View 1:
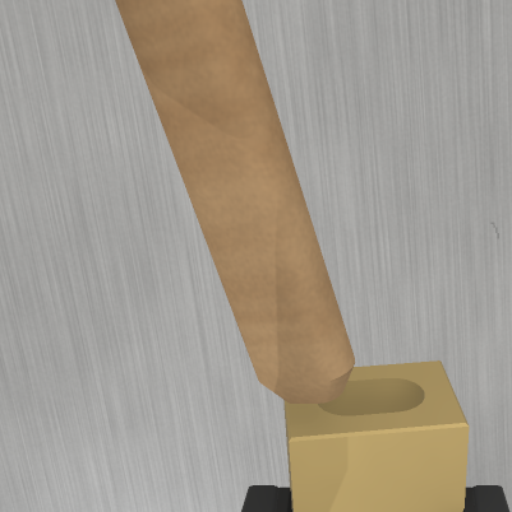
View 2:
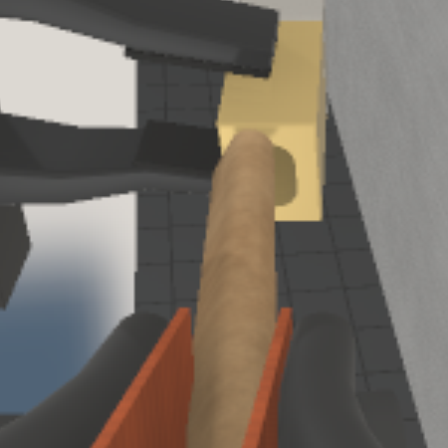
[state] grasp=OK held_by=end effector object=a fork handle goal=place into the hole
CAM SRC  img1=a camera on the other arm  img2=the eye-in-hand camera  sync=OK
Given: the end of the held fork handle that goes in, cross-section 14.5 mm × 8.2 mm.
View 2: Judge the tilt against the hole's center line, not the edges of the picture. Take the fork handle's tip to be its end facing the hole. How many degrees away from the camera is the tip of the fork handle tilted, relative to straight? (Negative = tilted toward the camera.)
15°
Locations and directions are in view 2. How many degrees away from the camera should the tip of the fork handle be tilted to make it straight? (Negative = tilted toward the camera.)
-15°
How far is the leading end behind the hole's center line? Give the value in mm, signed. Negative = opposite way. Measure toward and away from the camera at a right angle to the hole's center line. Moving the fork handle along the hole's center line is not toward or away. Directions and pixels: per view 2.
-7
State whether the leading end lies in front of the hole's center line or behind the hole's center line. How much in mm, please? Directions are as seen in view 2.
In front, 7 mm
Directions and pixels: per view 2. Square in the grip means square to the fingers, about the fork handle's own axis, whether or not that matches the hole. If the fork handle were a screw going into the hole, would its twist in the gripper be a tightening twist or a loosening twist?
It would be a tightening twist of 31 degrees.
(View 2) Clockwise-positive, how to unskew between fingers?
-31°
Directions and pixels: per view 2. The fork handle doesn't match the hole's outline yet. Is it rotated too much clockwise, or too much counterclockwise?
It's rotated too much clockwise.
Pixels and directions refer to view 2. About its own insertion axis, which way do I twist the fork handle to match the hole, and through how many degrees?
Counterclockwise, through 32 degrees.
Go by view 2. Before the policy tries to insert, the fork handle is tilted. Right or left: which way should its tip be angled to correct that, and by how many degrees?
Right, 2 degrees
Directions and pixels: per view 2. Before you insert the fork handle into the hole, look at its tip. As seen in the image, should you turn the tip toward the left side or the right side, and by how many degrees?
The right side, 2 degrees
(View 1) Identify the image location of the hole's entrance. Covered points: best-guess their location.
(370, 396)
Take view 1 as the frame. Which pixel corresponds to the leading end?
(314, 394)
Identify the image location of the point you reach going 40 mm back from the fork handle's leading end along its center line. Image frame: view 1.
(214, 104)
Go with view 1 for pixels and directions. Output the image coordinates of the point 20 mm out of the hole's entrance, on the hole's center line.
(369, 268)
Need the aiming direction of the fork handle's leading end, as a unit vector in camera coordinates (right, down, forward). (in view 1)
[0.26, 0.86, 0.44]
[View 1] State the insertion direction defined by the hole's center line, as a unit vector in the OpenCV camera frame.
[0.01, 0.86, 0.51]
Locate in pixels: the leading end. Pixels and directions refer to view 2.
(243, 155)
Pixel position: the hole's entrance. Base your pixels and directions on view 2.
(272, 176)
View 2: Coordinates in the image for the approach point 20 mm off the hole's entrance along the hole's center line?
(264, 249)
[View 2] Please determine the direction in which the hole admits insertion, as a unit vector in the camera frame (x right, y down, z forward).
[0.00, -0.77, 0.64]
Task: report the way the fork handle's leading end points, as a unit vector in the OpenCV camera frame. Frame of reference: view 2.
[-0.09, -0.58, 0.81]
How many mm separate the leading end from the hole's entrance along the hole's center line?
4 mm
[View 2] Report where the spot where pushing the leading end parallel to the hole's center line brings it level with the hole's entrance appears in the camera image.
(245, 142)
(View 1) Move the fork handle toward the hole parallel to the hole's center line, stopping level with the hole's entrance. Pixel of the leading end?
(315, 416)
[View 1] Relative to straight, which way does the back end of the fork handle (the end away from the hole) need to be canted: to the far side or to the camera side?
Camera side
